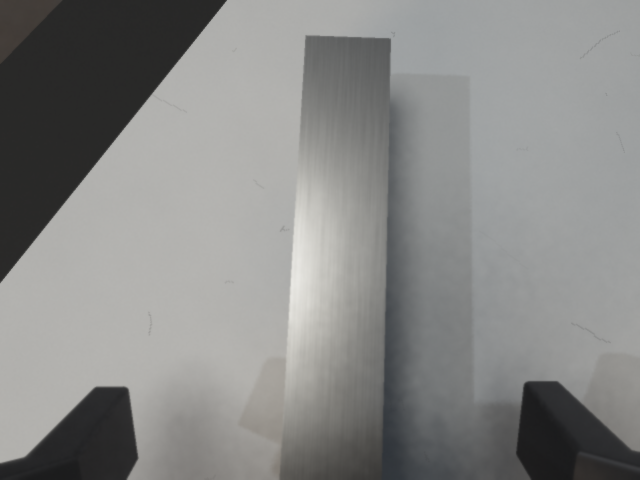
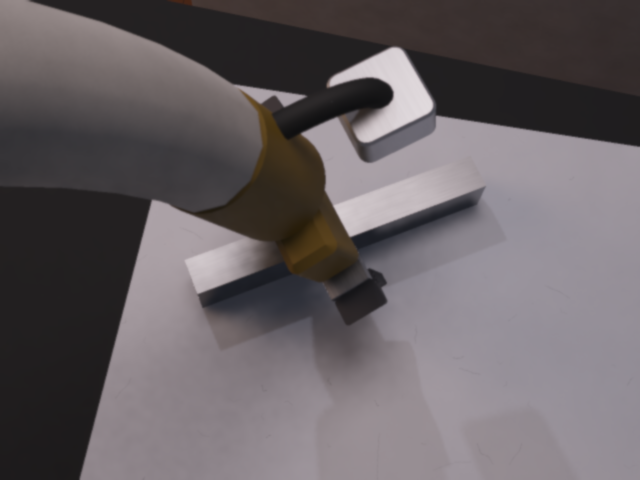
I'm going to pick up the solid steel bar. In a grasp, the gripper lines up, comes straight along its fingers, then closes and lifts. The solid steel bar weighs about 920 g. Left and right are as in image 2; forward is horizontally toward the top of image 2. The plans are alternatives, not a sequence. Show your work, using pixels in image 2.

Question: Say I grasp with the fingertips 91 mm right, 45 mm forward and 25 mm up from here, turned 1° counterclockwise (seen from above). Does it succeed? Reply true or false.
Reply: Open fingertips: (454, 79) and (526, 194)
Their height above the table: 55 mm
Way in: clear.
Between the pads: nothing. They close 53 mm to the side of it.
Answer: false

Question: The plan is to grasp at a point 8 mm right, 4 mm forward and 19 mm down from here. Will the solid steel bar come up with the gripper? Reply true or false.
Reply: Open fingertips: (317, 170) and (378, 284)
Their height above the table: 11 mm
Way in: clear.
The fingers overlap it by 24 mm from their tips.
Width at the pads: 23 mm
Once gripped, the pads press on it head-on.
Weight: about 920 g
Center of mass: (337, 231)
The pads can hold that.
Answer: true
